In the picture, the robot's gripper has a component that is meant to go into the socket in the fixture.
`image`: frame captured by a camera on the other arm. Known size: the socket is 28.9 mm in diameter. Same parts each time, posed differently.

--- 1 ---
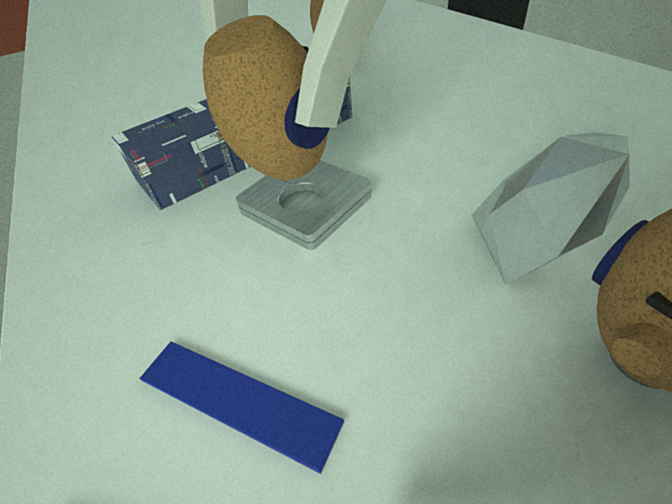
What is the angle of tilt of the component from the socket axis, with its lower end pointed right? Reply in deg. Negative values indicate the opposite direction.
10

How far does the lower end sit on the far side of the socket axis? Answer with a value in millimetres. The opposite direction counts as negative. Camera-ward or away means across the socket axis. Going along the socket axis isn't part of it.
-2.0

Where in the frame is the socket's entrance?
(300, 196)

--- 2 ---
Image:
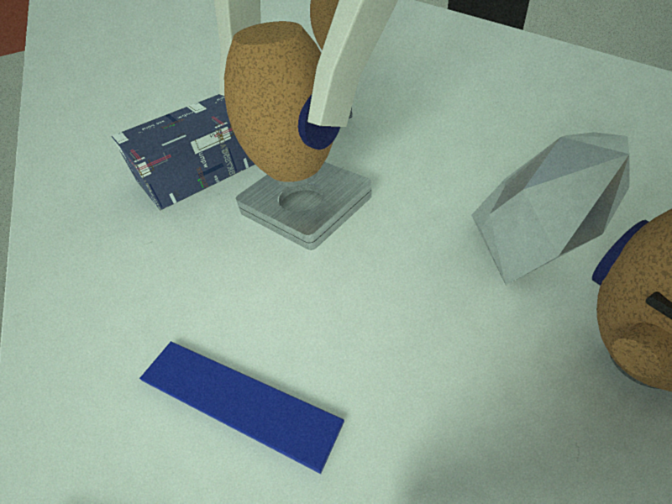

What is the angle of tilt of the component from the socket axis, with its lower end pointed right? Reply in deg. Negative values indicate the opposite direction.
0

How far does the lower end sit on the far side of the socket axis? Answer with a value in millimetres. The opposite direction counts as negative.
0.0

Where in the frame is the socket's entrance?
(300, 196)

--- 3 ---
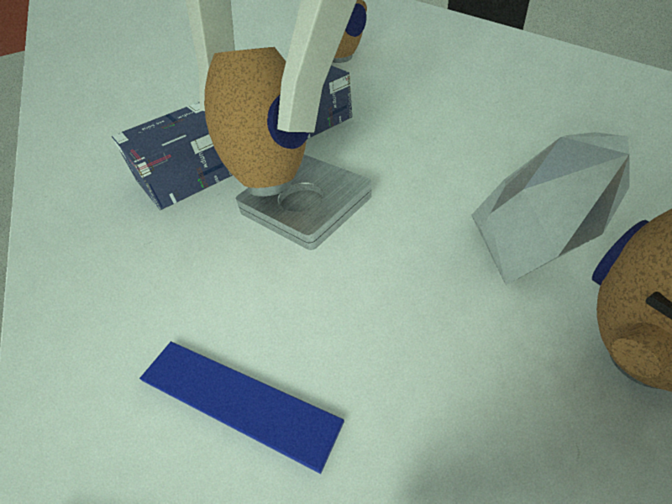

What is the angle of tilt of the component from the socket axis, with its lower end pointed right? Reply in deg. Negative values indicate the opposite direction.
-4

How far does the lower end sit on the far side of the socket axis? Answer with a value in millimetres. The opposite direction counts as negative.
6.9

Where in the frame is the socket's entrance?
(300, 196)
